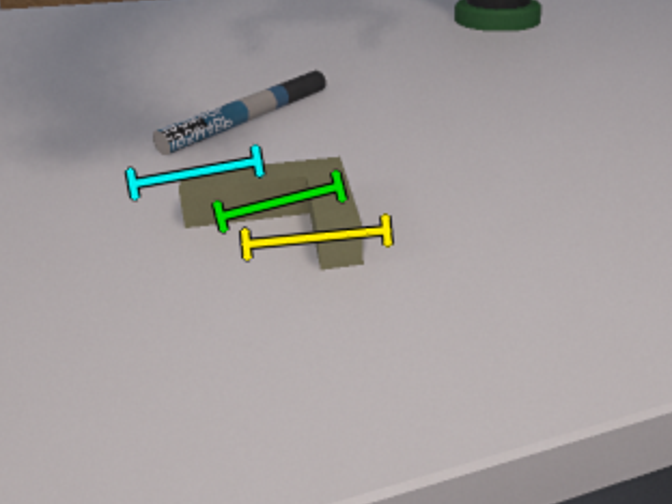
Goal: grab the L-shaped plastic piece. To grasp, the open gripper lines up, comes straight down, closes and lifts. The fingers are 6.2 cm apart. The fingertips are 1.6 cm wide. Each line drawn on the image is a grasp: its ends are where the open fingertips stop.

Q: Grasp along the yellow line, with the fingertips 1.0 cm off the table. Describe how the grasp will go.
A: It's held firmly, and lifts cleanly.
